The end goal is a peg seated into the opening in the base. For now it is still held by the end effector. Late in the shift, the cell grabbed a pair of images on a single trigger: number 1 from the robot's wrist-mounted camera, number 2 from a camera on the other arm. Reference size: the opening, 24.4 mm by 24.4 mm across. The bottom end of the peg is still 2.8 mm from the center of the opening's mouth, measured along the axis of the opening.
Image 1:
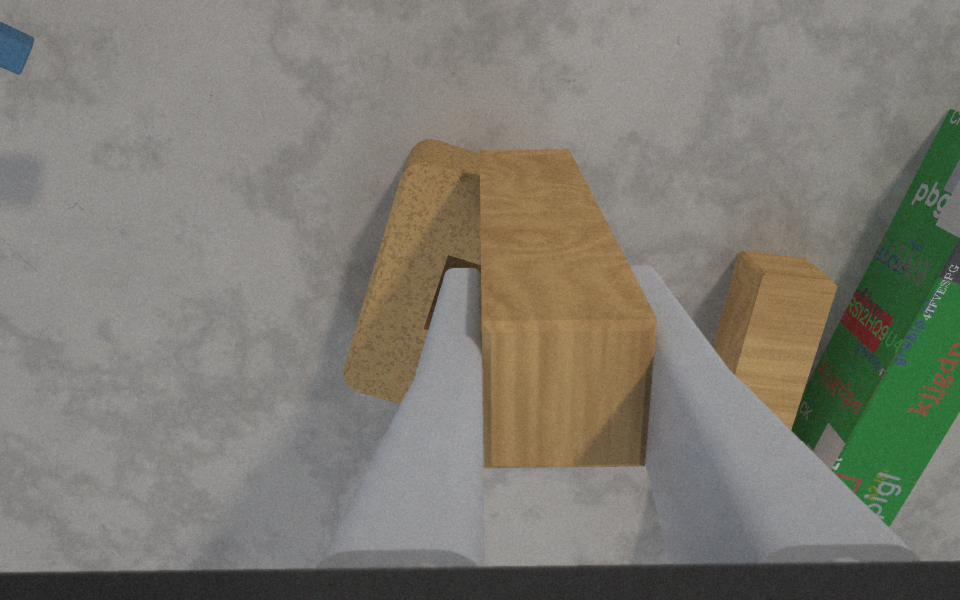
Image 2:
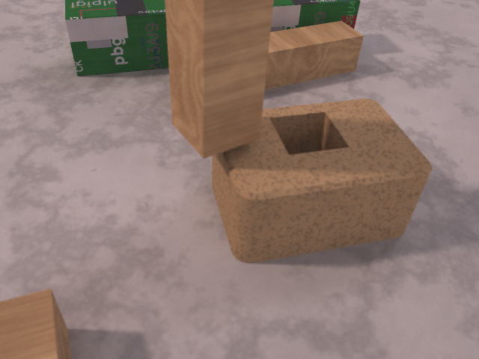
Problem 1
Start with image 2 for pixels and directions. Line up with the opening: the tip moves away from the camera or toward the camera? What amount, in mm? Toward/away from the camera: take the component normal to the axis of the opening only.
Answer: Away, 10.9 mm
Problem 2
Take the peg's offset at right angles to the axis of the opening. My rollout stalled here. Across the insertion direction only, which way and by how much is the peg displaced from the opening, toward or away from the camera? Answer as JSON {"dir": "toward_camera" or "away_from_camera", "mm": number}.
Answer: {"dir": "toward_camera", "mm": 10.9}
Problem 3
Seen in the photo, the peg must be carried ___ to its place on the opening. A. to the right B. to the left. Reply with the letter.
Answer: A
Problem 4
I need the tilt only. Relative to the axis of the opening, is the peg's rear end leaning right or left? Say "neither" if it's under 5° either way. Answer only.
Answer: neither
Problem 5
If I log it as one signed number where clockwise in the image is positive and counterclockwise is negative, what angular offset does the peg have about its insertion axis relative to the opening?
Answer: -19°
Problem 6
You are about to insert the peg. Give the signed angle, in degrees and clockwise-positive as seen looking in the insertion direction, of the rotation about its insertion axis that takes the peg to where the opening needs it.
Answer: +19°
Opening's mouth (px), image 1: [475, 304]
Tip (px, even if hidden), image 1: [523, 191]
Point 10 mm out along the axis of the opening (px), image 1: [475, 318]
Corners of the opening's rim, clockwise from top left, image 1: [448, 255], [528, 280], [501, 351], [423, 328]
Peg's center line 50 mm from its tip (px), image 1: [536, 252]
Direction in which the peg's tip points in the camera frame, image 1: [0.00, -0.39, 0.92]
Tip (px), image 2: [215, 133]
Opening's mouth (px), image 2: [308, 132]
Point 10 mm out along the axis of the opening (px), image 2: [312, 110]
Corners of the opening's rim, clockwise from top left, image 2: [269, 117], [325, 111], [349, 147], [288, 154]
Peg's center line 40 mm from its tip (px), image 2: [217, 31]
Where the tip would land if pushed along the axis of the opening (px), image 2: [215, 139]
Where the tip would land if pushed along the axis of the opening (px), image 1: [523, 189]
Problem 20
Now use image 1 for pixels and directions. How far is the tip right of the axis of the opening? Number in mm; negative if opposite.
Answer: 16.3
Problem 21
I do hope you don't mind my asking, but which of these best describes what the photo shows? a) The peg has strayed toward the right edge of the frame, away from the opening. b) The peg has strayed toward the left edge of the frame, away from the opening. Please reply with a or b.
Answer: a
